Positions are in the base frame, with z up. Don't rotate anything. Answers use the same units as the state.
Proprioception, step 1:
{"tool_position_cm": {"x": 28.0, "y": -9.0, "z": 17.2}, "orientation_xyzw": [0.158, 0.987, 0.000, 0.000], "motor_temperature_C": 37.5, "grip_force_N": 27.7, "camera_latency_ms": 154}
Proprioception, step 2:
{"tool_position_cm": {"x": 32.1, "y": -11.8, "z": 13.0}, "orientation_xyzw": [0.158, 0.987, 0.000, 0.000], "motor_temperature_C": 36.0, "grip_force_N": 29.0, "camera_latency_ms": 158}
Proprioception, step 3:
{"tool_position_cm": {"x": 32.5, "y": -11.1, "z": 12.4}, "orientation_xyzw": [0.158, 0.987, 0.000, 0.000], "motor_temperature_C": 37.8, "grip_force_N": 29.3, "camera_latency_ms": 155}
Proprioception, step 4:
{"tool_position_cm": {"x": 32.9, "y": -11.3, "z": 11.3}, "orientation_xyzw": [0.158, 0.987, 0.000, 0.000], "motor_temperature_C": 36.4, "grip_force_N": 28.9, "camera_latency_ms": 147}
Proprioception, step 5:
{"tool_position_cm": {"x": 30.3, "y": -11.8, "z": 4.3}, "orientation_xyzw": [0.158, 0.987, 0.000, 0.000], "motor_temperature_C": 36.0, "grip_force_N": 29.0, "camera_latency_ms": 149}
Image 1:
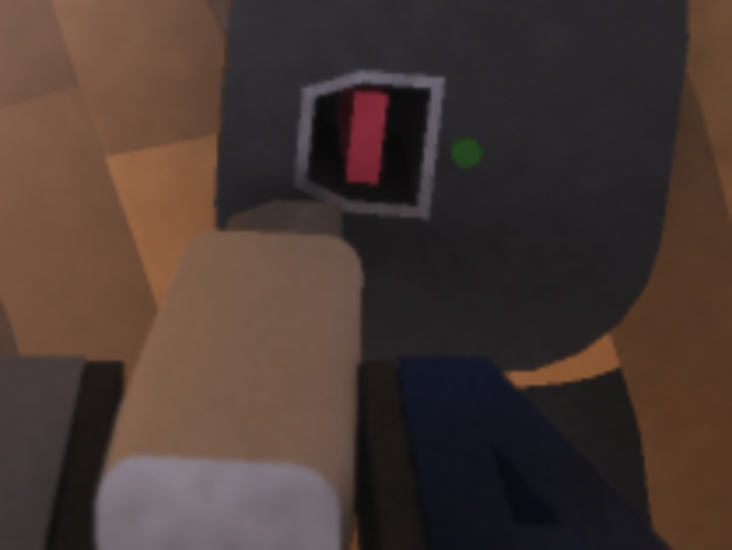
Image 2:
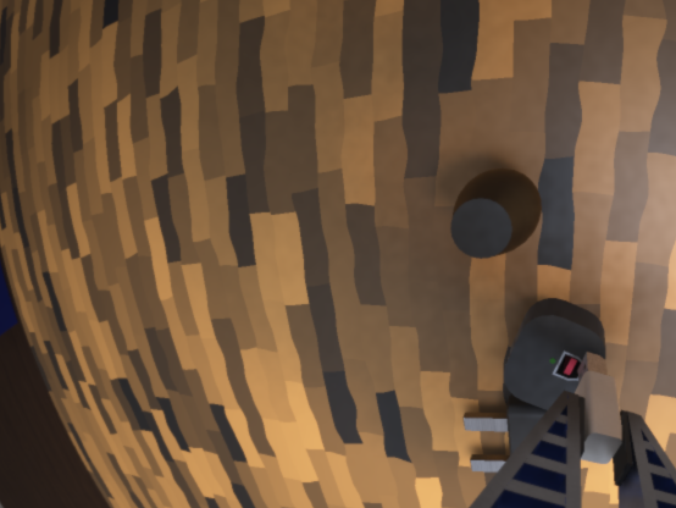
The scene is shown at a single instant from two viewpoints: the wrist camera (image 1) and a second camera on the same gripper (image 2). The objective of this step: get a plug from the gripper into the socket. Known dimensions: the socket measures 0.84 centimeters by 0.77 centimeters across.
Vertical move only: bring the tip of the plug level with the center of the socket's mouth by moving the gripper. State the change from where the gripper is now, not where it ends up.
{"x": 0.0, "y": 0.0, "z": -0.4}
